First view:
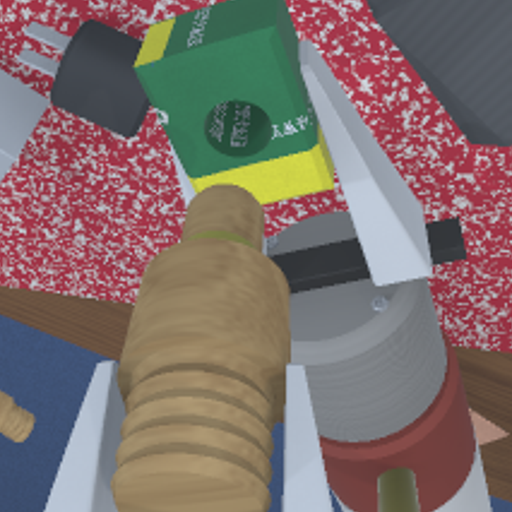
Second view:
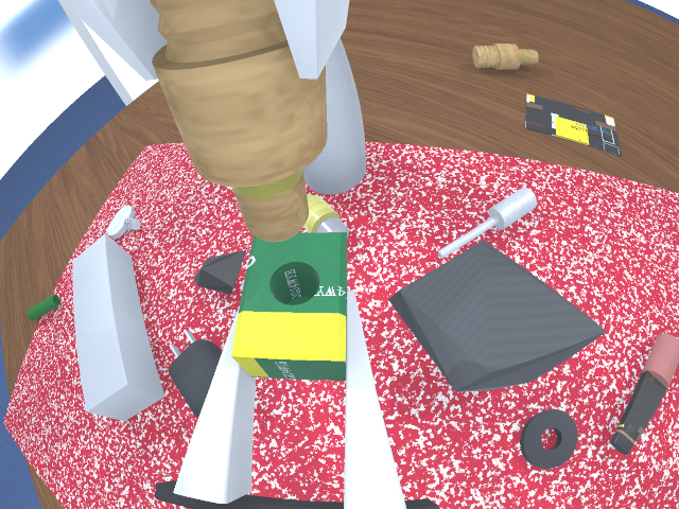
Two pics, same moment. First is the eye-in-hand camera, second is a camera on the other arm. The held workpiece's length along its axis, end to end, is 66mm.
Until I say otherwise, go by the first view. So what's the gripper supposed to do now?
It's lined up and straight, so guide it straight in.
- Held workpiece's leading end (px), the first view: (226, 209)
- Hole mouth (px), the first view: (237, 129)
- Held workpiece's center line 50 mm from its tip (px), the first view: (199, 418)
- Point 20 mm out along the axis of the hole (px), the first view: (230, 182)
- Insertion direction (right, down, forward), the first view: [0.02, -0.72, 0.69]
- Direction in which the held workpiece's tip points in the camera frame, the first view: [0.02, -0.72, 0.69]
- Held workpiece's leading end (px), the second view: (278, 220)
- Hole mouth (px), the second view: (294, 282)
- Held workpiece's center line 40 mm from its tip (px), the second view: (241, 61)
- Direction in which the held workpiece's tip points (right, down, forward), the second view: [0.03, 0.58, 0.81]
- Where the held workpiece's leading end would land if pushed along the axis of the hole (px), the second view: (294, 282)
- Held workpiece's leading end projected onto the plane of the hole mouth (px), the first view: (237, 129)
